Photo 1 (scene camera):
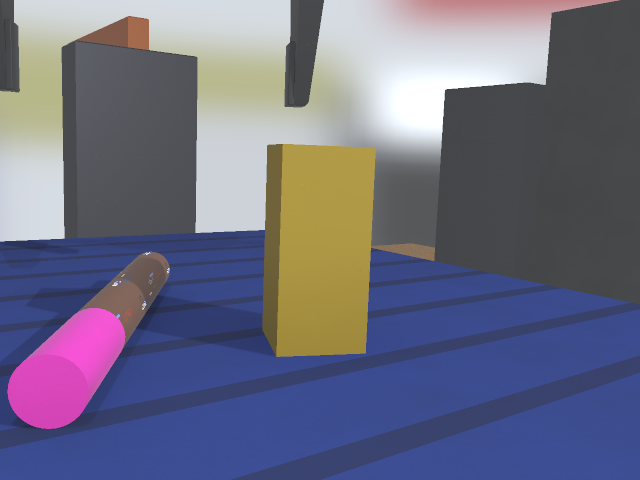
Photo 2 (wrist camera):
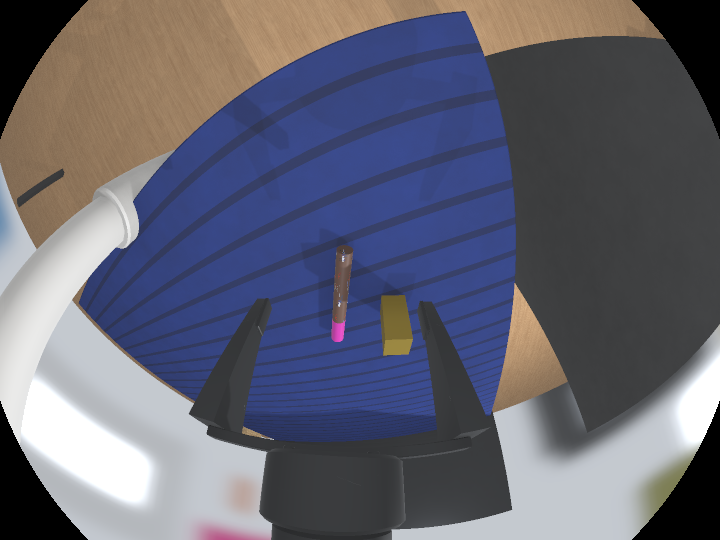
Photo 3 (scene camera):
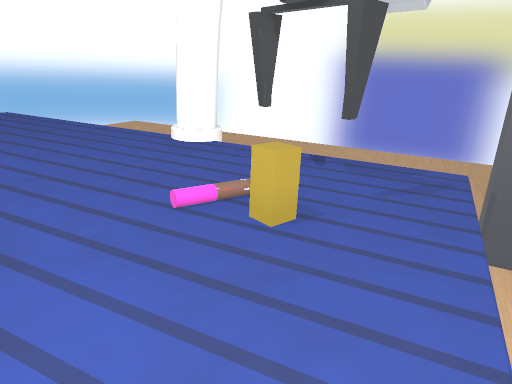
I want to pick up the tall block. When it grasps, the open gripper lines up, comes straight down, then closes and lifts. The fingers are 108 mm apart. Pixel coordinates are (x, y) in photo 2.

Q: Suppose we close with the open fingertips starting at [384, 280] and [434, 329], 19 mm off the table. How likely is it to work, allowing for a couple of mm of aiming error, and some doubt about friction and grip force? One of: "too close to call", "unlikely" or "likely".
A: unlikely
